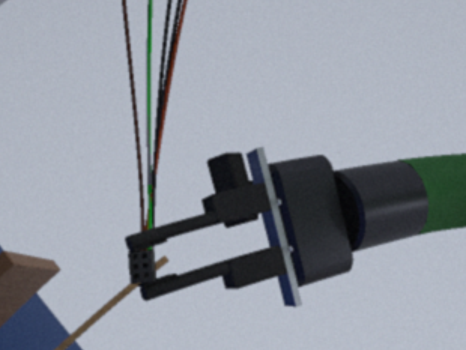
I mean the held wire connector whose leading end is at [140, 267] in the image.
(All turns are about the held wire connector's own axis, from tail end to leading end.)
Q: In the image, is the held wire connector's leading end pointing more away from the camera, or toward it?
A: toward
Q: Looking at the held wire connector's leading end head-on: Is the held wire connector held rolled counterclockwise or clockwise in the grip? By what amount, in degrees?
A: clockwise, 11°
